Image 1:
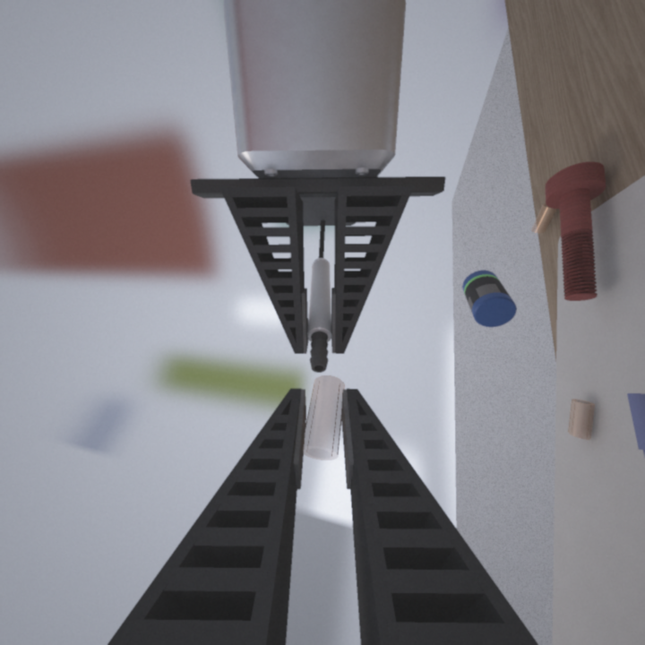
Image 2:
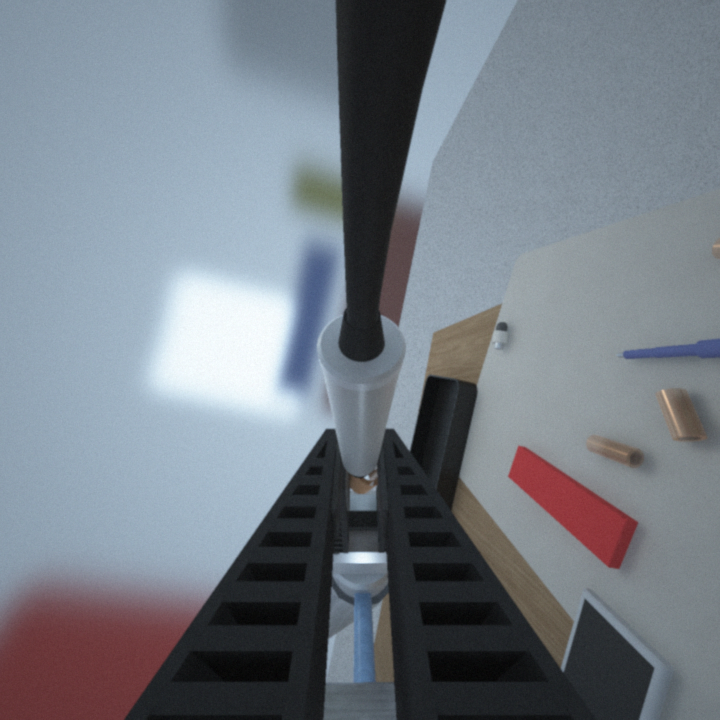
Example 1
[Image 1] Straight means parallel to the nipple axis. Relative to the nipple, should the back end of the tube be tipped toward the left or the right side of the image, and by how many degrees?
Toward the right side, 8 degrees

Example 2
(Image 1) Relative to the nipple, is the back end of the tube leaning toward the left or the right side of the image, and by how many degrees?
Toward the left side, 8 degrees

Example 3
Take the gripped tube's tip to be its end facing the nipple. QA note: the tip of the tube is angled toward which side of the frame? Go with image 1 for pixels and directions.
Right

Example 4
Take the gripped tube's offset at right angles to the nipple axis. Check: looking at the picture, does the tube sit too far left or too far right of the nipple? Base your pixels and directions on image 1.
Too far right

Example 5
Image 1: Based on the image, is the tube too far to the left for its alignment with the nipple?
No

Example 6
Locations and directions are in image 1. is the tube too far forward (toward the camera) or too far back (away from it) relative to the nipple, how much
too far back, 1 mm

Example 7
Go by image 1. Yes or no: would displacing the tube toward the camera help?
Yes

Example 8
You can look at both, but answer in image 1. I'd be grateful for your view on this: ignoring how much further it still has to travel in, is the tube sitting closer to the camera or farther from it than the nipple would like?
farther
